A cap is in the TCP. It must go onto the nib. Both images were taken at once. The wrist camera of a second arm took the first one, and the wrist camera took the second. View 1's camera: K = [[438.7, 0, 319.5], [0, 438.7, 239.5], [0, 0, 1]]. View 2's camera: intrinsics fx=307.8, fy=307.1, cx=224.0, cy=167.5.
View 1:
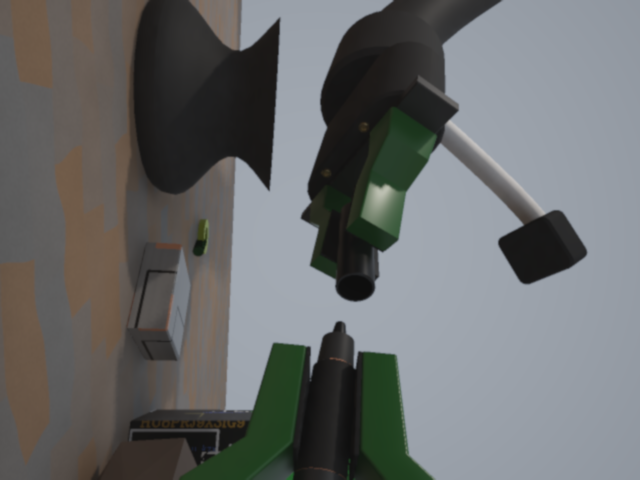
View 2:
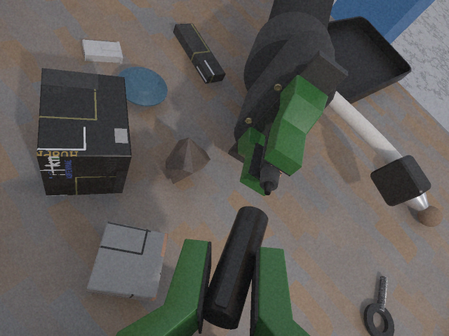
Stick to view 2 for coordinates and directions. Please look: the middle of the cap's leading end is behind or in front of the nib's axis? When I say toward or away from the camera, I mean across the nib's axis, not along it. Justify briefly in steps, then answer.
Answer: View 2: leading end at (252, 216), nib at (267, 193)
View 1: leading end at (355, 288), nib at (340, 324)
Let g be the gap along the axis, d the offset away from view 2's camera, and s the offset to the right in view 2
s ≈ -5.1 mm
In view 2 it looks 11.7 mm out along the axis: 0.73 g + 0.69 d + 0.01 s = 11.7
In view 1 it looks 3.6 mm across the axis (right is positive): -0.88 d + 0.48 s = 3.6
Solving: g = 22.6 mm, d = -6.9 mm
=> in front
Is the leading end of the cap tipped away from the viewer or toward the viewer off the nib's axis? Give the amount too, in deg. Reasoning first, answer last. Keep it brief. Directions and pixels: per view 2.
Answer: Leading end at (252, 216)
30 mm back along its center line: (233, 273)
If it were straight, that would be at (242, 275)
The difference has a component of 0.2 px away from the viewer
At about 1.27 px/mm, that's 0.2 / 1.27 = 0.2 mm
Its rear end leans asin(0.2 / 30) = 0° that way
=> 0°
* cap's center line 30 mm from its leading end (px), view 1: (355, 238)
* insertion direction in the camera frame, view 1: [-0.14, 0.67, -0.73]
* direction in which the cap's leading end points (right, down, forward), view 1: [-0.07, 0.60, -0.80]
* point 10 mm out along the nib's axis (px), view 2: (265, 207)
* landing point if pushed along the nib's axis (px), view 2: (259, 182)
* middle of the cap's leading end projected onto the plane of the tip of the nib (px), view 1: (349, 340)
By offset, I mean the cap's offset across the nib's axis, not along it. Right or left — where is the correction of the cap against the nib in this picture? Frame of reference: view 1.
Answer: Left
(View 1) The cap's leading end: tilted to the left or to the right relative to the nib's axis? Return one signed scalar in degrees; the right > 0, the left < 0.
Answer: +4
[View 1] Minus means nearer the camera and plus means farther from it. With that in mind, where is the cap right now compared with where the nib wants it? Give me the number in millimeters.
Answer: +7.9 mm
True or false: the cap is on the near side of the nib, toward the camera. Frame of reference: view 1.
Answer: False
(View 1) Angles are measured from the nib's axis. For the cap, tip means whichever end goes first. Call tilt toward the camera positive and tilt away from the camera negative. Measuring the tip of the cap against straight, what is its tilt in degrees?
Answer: +6°
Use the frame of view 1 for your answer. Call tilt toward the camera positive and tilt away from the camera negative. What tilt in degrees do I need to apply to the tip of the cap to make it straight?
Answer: -6°
